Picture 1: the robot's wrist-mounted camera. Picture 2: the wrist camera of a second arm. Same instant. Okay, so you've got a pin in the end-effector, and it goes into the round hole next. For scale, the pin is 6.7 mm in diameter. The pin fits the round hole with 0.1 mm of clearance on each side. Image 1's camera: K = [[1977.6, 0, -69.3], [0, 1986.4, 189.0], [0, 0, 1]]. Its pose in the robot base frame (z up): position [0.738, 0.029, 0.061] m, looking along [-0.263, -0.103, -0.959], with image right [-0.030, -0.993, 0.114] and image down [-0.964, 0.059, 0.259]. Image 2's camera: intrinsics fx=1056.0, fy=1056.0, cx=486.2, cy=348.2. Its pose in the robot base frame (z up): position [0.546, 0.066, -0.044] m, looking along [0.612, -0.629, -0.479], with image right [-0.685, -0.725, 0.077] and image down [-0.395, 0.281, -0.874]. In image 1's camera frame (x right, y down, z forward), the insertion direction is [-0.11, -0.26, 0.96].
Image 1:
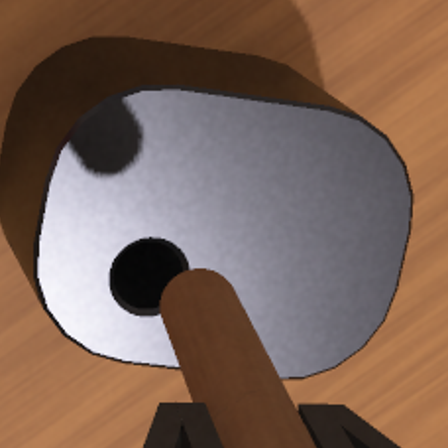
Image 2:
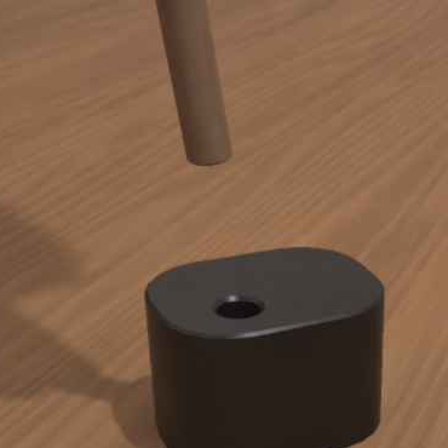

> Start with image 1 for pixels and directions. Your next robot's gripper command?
Swing the pin's rear end 7° to the right and 2° toward the bottom of the picture, pivoting on its leading end. Shift the pin 1 mm to the right and 5 mm toward the bottom of the picture. Then slide it straight in.
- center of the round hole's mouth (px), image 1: (149,277)
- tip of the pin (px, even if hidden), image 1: (198,304)
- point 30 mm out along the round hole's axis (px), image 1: (228,385)
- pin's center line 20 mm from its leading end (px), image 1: (230,377)
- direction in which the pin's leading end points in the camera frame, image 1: [0.01, -0.22, 0.97]
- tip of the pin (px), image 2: (210,158)
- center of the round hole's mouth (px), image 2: (238,307)
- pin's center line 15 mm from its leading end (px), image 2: (191,59)
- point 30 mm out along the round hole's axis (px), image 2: (231,121)
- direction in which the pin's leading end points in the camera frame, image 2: [0.04, 0.85, 0.53]
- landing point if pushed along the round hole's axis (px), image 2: (217,297)
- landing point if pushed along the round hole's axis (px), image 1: (140,230)
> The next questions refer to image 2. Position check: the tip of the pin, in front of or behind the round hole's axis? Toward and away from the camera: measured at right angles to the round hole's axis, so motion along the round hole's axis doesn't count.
behind
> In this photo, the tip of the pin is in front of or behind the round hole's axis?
behind
